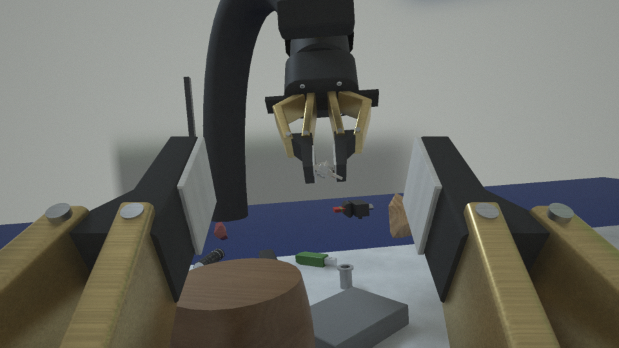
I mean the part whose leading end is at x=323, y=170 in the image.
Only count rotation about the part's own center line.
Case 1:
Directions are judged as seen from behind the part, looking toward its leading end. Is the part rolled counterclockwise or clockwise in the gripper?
counterclockwise
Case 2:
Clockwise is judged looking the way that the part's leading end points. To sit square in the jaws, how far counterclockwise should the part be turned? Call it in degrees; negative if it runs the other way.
-28.1
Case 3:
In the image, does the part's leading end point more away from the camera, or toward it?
toward
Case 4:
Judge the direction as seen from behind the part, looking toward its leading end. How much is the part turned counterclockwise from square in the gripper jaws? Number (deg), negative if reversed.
28.1
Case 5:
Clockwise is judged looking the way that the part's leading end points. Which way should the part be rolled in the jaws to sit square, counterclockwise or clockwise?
clockwise
